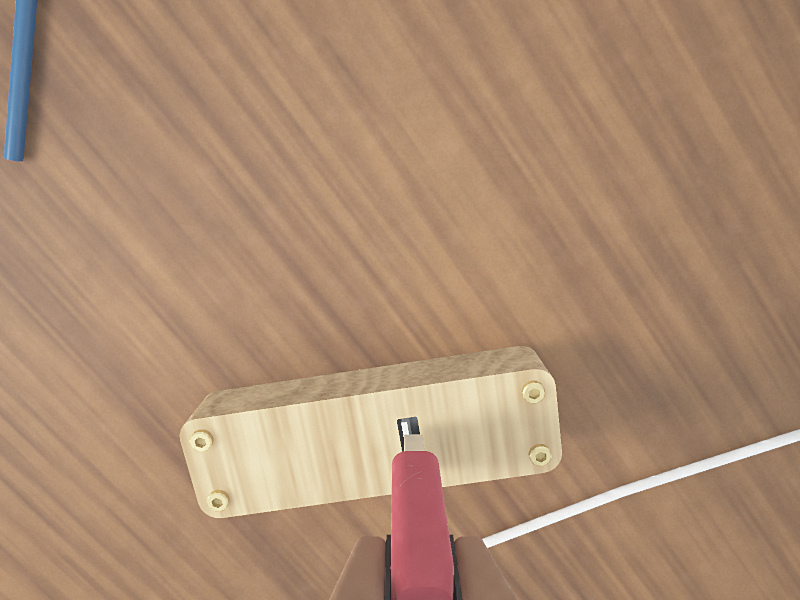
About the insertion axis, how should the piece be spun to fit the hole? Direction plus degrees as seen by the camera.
CCW 9°
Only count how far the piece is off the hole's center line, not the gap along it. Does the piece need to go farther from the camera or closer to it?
Closer to the camera, by 2.1 mm.
